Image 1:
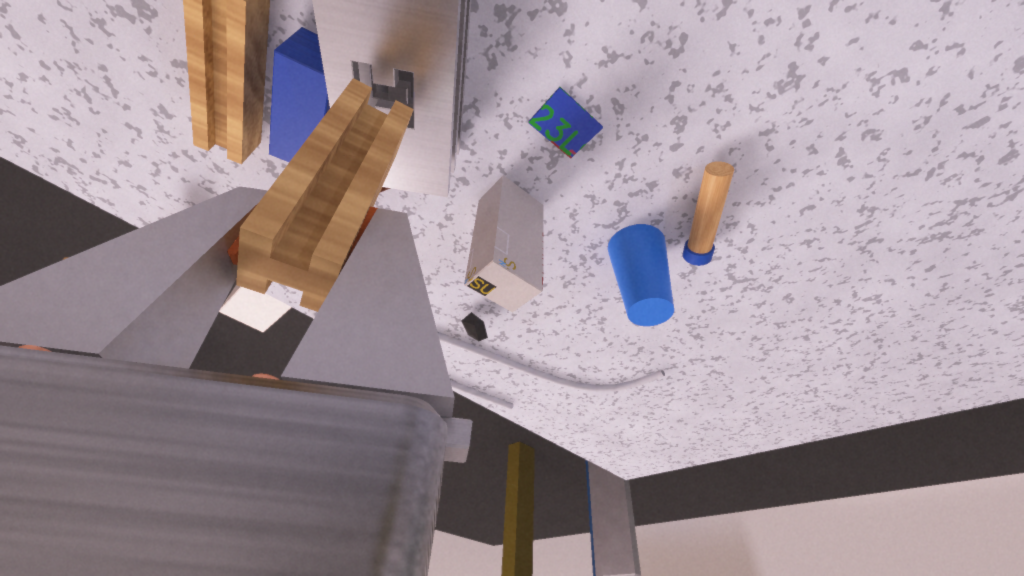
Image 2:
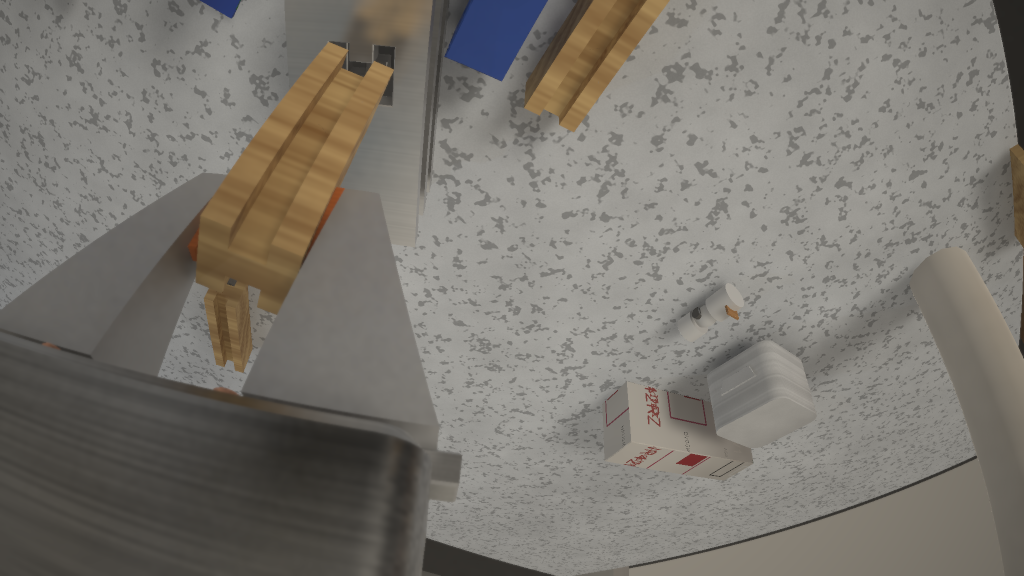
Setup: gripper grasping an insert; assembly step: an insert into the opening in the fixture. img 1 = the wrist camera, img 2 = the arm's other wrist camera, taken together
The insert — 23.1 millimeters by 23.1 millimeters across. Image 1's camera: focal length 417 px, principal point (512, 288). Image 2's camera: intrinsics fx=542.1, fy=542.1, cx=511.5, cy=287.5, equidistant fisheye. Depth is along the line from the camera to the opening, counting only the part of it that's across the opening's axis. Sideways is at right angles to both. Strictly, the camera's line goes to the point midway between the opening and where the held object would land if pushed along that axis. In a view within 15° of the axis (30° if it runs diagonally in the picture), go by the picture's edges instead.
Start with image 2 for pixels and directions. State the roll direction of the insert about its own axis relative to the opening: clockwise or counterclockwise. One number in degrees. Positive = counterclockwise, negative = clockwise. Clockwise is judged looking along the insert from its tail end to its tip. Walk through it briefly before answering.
Across its tip, its midline runs from (318, 71) to (381, 97)
Matched to the opening, that would run from (316, 81) to (383, 87)
So it's rolled about 19° clockwise
Answer: -19
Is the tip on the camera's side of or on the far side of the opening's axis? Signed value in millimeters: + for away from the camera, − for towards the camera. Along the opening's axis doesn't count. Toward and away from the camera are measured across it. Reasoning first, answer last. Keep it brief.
Image 2: tip at (349, 84), opening at (360, 74)
Image 1: tip at (376, 120), opening at (384, 97)
Let g be the gap along the axis, d the offset away from image 2's camera, and s the offset to the right in image 2
s ≈ -1.4 mm
In image 2 it looks 4.6 mm out along the axis: 0.51 g + 0.86 d + 0.01 s = 4.6
In image 1 it looks 9.0 mm out along the axis: 0.5 g - 0.87 d + 0.02 s = 9.0
Solving: g = 13.5 mm, d = -2.6 mm
Answer: -2.6
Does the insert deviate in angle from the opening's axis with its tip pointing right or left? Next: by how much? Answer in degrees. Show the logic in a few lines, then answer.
Tip at (349, 84)
50 mm back along its center line: (295, 173)
If it were straight, that would be at (295, 173)
The difference has a component of 0.0 px left
At about 3.78 px/mm, that's 0.0 / 3.78 = 0.0 mm
Its tail end leans asin(0.0 / 50) = 0° that way
Answer: 0°
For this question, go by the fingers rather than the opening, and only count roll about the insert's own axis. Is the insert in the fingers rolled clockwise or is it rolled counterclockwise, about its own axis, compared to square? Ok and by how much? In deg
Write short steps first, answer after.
Across its tip, its midline runs from (318, 71) to (381, 97)
Square in the fingers, that would run from (316, 81) to (383, 87)
So it's rolled about 19° clockwise
Answer: Clockwise, 19°
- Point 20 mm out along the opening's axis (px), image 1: (370, 120)
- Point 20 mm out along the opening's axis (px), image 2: (343, 101)
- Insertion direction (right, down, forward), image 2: [0.05, -0.74, 0.67]
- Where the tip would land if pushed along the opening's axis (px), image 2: (361, 66)
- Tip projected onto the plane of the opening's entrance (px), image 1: (384, 104)
